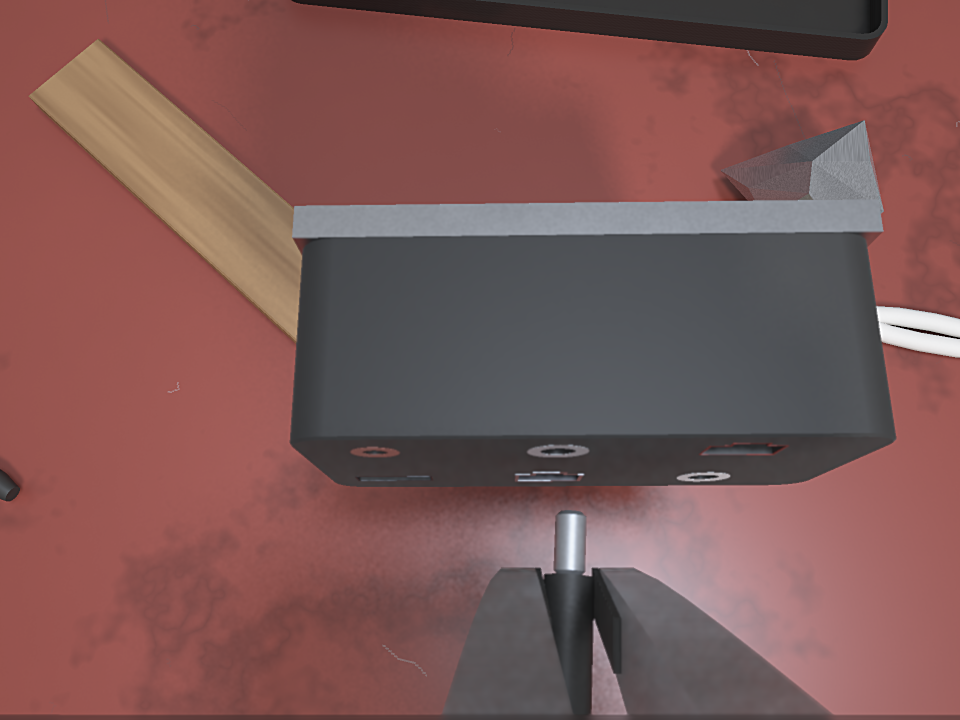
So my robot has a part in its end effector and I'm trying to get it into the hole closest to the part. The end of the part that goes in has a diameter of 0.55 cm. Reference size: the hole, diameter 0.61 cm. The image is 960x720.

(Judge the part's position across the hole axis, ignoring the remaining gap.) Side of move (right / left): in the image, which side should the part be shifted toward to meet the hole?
Left

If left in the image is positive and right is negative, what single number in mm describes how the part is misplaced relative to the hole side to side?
-1.9 mm

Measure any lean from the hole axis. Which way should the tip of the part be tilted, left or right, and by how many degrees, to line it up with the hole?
Left, 4 degrees

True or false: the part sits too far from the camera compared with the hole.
True

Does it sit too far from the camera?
Yes.
